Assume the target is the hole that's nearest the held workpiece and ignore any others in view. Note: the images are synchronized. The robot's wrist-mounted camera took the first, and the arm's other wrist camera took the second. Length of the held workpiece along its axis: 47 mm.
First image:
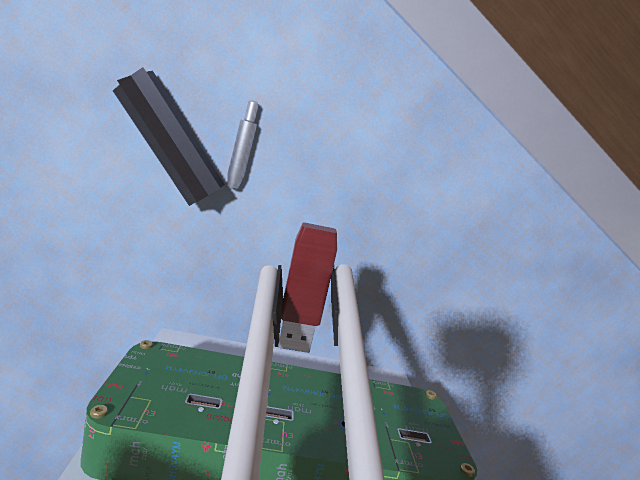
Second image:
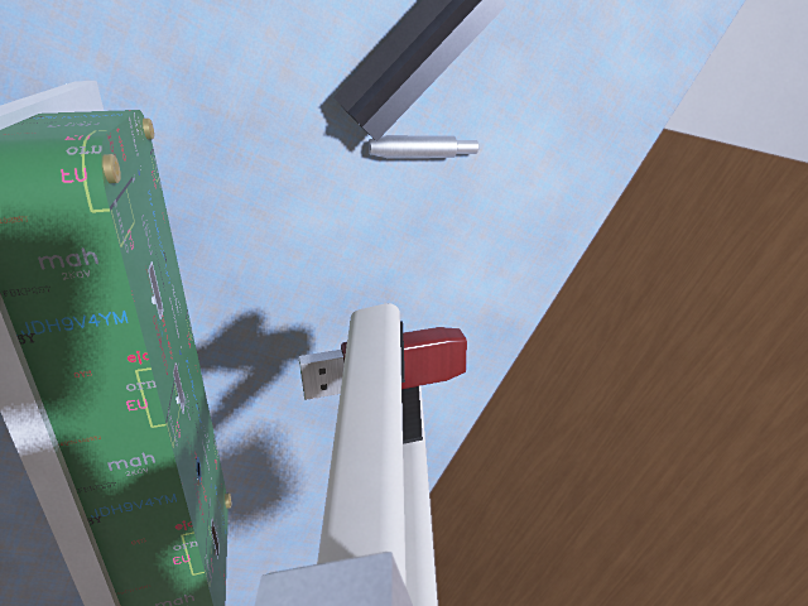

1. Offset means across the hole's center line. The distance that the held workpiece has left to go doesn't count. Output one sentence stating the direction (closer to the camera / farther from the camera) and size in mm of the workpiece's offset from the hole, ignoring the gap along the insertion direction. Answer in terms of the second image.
The workpiece is 3.5 mm closer to the camera.

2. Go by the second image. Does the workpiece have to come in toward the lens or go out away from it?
out

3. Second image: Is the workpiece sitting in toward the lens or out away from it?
in

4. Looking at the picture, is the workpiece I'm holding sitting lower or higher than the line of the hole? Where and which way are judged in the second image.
lower
